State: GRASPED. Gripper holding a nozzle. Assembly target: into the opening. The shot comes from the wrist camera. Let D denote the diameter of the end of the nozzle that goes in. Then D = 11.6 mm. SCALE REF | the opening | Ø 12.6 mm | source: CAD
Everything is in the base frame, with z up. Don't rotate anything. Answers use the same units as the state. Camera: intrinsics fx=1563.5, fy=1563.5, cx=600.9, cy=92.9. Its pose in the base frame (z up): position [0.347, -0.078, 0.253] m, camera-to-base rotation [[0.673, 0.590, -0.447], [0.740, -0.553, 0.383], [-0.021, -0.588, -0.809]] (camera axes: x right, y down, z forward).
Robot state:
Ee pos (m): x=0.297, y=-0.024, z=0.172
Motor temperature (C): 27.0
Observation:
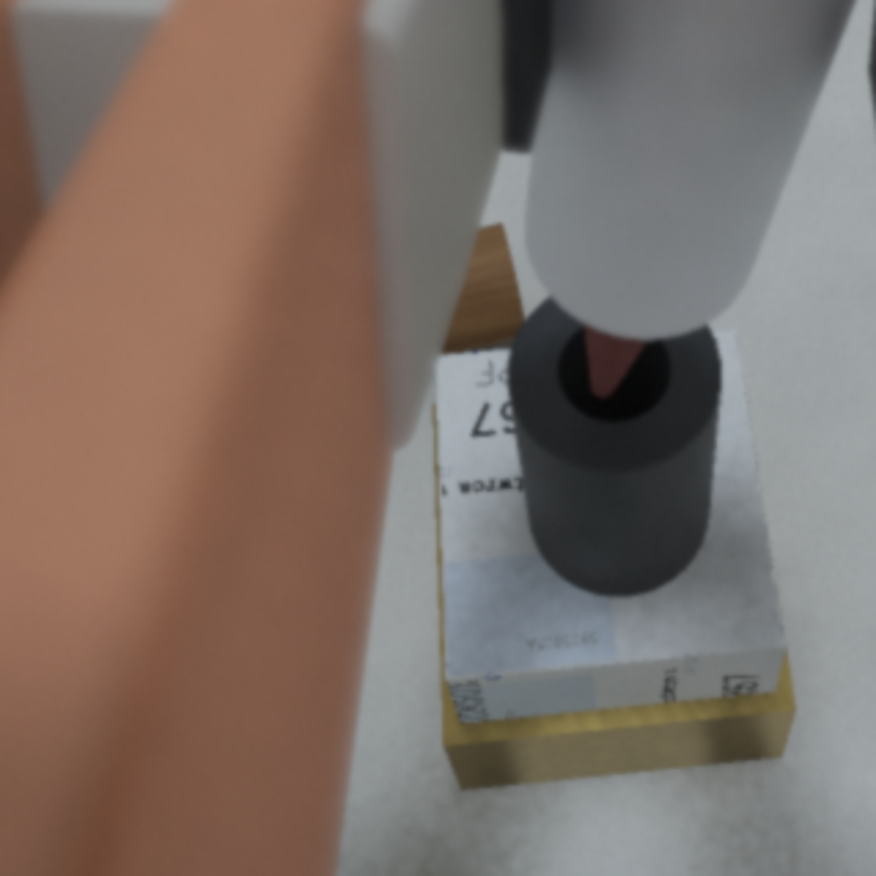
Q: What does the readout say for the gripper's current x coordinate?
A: 0.297 m

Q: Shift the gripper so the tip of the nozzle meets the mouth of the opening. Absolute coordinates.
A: x=0.296, y=-0.021, z=0.171
